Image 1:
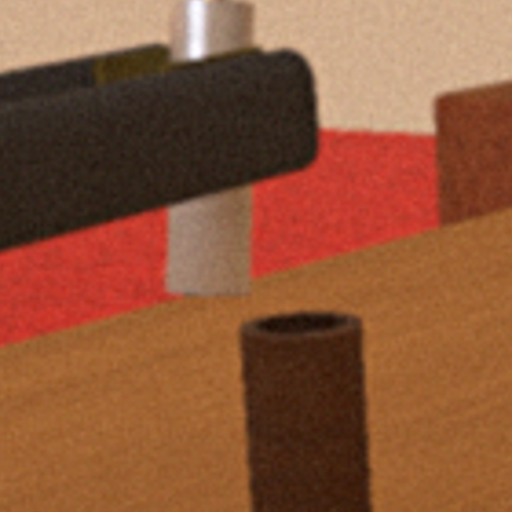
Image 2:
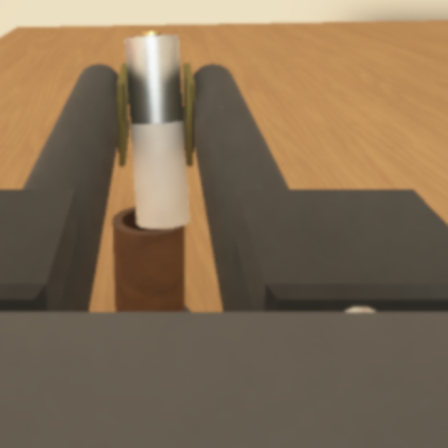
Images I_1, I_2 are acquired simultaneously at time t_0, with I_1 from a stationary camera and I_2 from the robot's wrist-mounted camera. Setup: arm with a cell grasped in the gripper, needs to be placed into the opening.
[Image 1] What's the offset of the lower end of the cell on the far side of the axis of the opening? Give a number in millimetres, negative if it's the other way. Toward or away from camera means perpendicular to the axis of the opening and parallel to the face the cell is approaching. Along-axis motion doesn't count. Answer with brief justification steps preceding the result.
Image 1: tip at (208, 294), opening at (300, 324)
Image 2: tip at (163, 222), opening at (148, 219)
Let g be the gap along the axis, d the offset away from image 1's camera, and s the offset to the right in image 1
s ≈ -16.0 mm
In image 1 it looks 6.0 mm out along the axis: 0.98 g + 0.21 d = 6.0
In image 2 it looks 4.0 mm across the axis (right is positive): -0.68 d + 0.73 s = 4.0
Solving: g = 11.1 mm, d = -23.1 mm
So: -23.1

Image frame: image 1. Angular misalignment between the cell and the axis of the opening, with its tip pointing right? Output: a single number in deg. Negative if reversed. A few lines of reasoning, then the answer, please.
Tip at (208, 294)
30 mm back along its center line: (211, 119)
If it were straight, that would be at (196, 120)
The difference has a component of 14.1 px right
At about 5.91 px/mm, that's 14.1 / 5.91 = 2.4 mm
Its tail end leans asin(2.4 / 30) = 5° that way, so its tip points left
So: -5

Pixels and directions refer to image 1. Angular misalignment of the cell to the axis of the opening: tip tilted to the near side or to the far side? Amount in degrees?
Near side, 9°

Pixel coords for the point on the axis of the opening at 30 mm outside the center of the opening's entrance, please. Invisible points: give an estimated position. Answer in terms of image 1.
(291, 163)

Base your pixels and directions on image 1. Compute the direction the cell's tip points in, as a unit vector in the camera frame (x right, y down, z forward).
[-0.02, 1.00, 0.05]

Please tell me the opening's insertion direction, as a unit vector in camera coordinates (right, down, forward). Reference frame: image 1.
[0.05, 0.98, 0.21]

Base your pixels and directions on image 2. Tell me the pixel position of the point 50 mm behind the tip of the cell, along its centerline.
(151, 36)

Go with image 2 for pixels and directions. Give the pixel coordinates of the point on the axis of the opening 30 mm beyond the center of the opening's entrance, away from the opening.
(146, 128)

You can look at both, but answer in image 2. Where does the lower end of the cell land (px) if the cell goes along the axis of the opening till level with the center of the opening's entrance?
(163, 261)

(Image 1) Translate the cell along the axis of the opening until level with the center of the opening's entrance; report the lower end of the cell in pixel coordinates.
(213, 358)

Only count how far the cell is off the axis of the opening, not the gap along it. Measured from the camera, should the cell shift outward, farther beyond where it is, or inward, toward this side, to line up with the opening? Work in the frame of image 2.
Outward

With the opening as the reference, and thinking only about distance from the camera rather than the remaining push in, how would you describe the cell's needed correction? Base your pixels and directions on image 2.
Further from the camera

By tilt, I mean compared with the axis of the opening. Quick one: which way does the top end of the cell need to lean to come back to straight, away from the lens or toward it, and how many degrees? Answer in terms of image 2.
Toward the lens, 10°

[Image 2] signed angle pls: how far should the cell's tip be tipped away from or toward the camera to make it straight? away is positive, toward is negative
+10°

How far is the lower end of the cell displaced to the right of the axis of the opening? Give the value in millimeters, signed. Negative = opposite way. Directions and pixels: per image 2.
4.4

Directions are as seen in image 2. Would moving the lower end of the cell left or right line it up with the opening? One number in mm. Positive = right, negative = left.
-4.4
